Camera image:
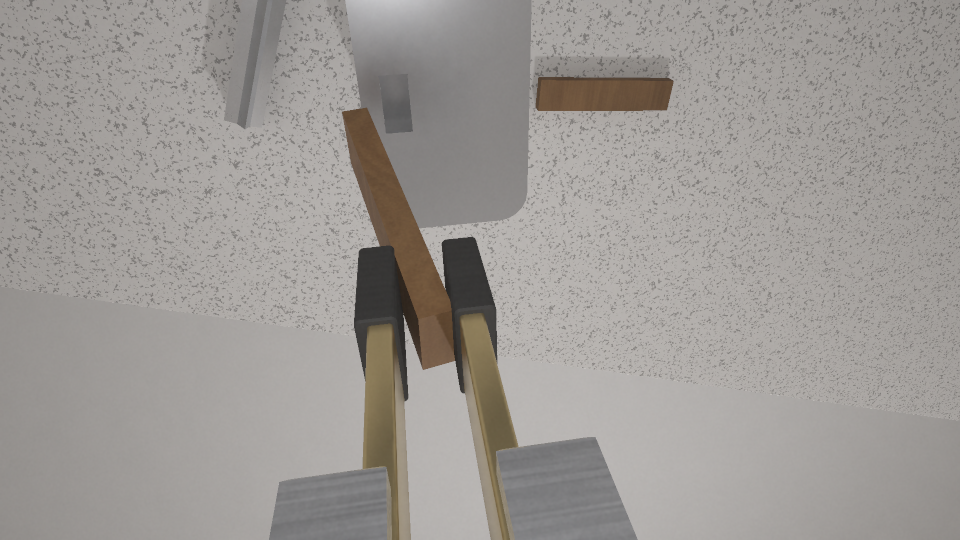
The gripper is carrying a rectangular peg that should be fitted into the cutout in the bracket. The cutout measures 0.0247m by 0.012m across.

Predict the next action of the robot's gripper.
Swing the rectangular peg's back end 13° to the left and 12° toward the viewer, pivoting on its leading end. Move the rectangular peg 14.7 mm to the right and 2.2 mm toward the viewer. Then guide it straight in.

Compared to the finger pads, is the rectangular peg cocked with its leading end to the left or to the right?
left

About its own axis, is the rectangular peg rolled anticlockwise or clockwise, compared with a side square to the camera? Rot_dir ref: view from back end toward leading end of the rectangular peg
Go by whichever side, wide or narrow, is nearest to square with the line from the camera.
clockwise
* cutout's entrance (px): (396, 104)
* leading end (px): (358, 136)
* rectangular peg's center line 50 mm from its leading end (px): (390, 219)
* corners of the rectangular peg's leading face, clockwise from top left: (341, 111), (366, 107), (374, 158), (350, 162)
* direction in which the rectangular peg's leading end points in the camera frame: [-0.34, -0.70, 0.64]
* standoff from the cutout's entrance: 36.4 mm
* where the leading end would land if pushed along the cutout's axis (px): (361, 107)
